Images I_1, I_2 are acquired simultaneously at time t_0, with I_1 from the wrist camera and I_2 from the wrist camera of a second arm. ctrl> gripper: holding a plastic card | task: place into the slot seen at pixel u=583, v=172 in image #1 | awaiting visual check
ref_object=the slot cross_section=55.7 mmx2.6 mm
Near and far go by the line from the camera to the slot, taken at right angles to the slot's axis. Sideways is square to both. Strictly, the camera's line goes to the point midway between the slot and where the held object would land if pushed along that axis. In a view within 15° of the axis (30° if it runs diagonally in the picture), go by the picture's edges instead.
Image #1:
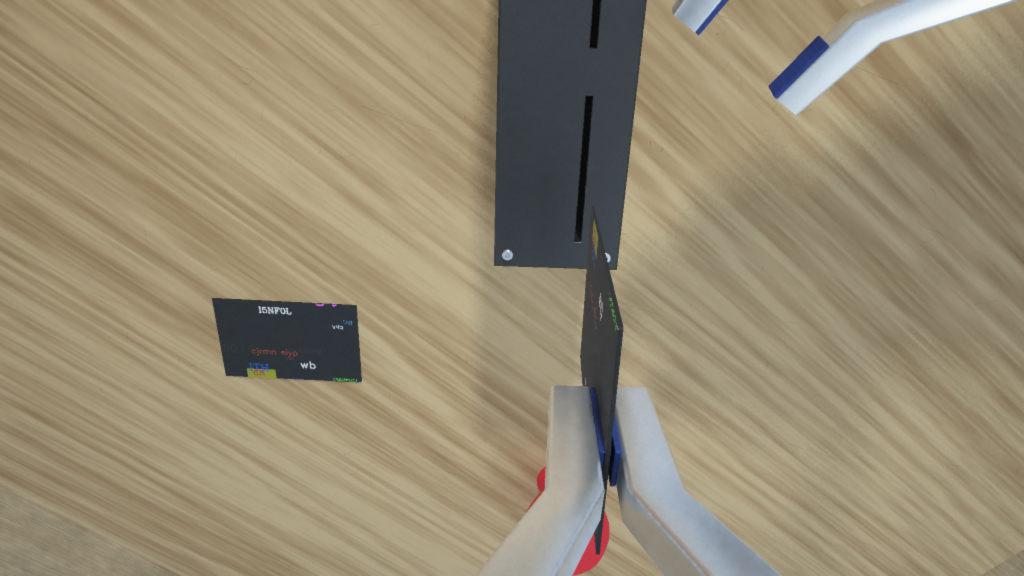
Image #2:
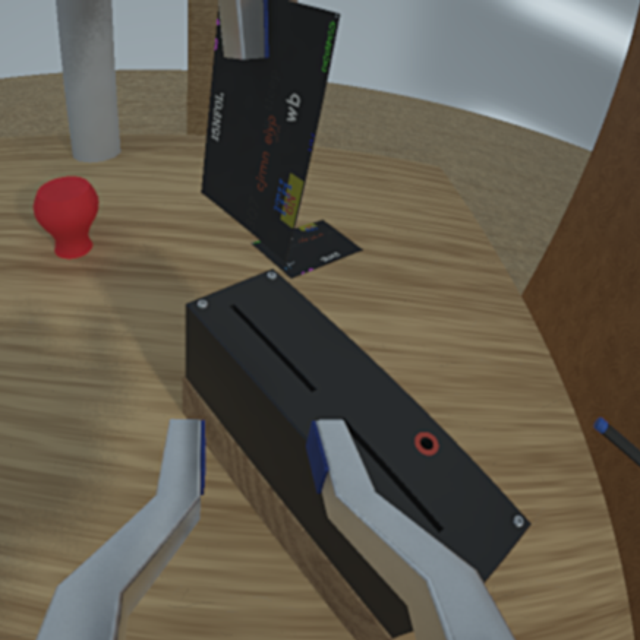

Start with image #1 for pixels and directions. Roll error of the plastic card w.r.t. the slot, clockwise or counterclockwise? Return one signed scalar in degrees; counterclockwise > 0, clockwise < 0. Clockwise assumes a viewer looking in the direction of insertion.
1
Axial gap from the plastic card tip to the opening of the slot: 42.2 mm
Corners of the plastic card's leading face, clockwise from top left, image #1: [590, 210], [593, 210], [582, 353], [580, 352]
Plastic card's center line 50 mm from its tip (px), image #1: [596, 360]
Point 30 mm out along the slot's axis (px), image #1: [592, 192]
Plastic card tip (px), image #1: [586, 285]

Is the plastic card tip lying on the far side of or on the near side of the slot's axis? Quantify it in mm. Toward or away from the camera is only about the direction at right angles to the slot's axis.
Far side, 26.0 mm
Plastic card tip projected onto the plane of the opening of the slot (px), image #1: [575, 243]
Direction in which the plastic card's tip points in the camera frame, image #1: [0.07, -0.38, 0.92]
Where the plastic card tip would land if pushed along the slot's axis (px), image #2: [232, 303]

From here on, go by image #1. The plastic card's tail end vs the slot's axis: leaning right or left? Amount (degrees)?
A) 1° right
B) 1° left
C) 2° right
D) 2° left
D

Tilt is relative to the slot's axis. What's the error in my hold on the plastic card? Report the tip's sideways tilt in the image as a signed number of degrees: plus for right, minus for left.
2°
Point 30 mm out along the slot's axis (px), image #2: [281, 289]

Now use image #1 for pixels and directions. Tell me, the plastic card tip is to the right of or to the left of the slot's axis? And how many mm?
Left, 11.2 mm
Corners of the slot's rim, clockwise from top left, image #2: [229, 305], [234, 303], [316, 389], [311, 391]

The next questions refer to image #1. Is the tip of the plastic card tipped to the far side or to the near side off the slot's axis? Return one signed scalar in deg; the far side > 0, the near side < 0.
2

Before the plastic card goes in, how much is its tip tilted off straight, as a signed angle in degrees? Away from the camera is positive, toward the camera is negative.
+2°
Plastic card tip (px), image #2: [240, 223]
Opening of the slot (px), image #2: [270, 344]

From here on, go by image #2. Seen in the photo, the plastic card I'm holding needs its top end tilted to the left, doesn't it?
Yes

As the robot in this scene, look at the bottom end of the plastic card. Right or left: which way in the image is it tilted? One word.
left
